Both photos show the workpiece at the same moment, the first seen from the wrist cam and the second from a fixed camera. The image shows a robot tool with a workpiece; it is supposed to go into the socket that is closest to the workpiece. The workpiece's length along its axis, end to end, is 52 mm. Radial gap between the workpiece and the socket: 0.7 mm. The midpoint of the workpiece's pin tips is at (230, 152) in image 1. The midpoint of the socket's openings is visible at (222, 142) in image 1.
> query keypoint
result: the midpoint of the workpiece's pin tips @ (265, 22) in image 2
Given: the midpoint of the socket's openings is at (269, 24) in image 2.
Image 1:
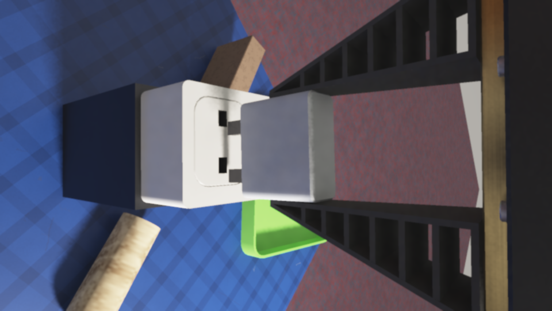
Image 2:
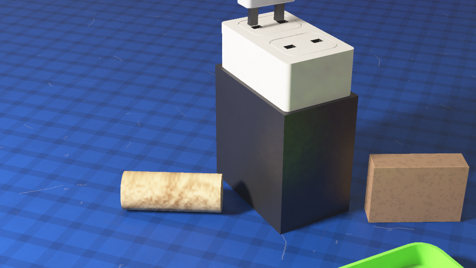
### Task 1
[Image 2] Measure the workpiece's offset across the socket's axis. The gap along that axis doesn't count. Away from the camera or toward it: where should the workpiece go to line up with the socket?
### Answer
Away from it

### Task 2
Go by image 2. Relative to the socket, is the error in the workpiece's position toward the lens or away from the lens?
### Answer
Toward the lens

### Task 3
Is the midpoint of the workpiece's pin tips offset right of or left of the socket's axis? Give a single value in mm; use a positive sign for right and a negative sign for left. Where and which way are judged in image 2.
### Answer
-2.9

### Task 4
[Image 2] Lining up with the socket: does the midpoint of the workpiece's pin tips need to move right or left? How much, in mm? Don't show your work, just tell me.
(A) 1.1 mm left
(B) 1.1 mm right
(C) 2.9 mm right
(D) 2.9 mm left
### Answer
C

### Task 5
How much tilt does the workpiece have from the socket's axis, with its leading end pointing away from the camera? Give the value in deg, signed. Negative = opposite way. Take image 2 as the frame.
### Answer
-1.5

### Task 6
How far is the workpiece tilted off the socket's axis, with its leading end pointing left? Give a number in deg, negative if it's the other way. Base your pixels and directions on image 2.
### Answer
0.6

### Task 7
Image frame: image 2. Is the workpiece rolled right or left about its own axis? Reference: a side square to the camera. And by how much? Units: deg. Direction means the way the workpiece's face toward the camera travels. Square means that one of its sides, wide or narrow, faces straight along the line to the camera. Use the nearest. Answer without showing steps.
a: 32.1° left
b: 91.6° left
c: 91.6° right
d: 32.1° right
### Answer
d

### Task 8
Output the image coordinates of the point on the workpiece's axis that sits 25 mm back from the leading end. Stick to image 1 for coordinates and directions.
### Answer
(270, 149)

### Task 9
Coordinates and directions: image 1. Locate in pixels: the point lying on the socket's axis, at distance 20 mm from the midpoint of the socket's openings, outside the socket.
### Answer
(253, 140)

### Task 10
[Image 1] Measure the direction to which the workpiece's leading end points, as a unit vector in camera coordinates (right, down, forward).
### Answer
[-0.75, 0.04, 0.66]

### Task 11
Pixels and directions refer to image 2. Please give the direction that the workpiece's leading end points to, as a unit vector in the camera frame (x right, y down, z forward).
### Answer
[-0.01, 0.89, 0.45]

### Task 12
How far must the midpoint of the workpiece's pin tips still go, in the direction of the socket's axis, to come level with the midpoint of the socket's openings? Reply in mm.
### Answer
2.9 mm

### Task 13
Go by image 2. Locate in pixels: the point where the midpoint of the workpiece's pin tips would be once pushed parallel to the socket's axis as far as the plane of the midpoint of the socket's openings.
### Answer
(265, 26)

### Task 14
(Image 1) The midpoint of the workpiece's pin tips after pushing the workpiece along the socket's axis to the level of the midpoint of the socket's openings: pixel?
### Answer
(226, 152)

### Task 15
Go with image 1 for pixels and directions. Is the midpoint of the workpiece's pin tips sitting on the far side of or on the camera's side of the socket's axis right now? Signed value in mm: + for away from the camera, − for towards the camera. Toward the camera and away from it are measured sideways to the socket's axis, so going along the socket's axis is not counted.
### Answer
2.0

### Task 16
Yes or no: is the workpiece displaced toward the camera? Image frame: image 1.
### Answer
No
